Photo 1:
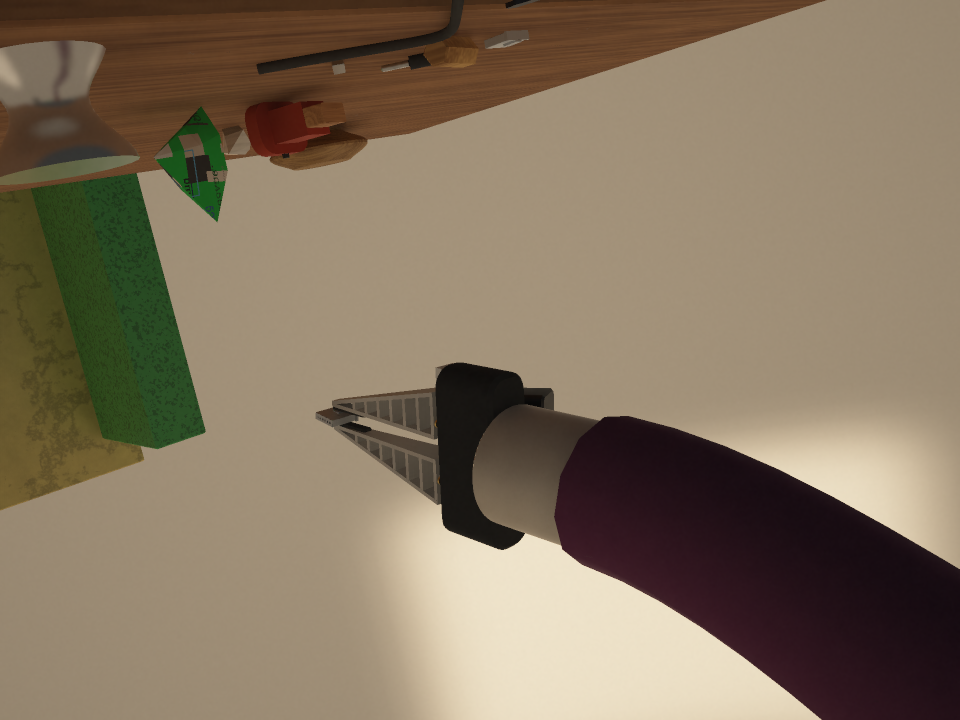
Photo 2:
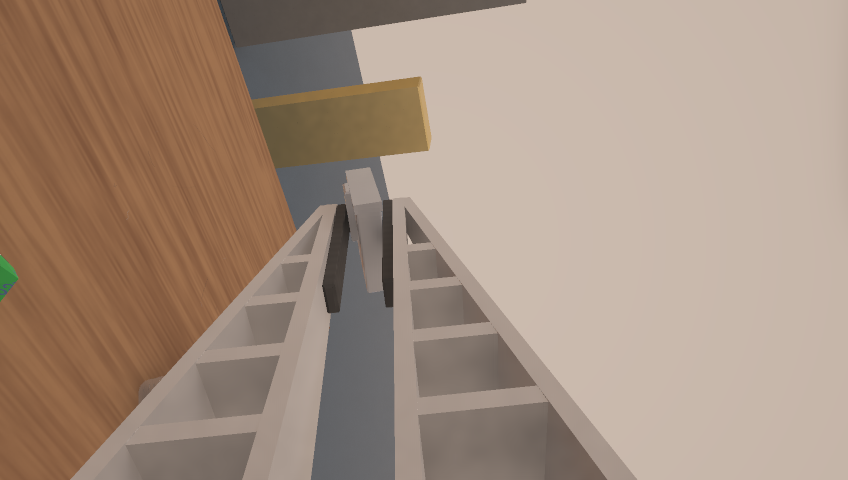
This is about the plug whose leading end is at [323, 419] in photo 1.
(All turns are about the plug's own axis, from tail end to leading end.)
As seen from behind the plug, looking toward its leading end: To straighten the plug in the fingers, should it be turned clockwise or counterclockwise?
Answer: Clockwise

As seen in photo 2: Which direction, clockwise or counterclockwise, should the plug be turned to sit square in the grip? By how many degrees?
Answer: Clockwise, 8 degrees

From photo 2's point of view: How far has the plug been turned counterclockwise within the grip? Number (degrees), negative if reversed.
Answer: +8

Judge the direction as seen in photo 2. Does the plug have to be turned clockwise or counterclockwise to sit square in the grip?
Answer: Clockwise
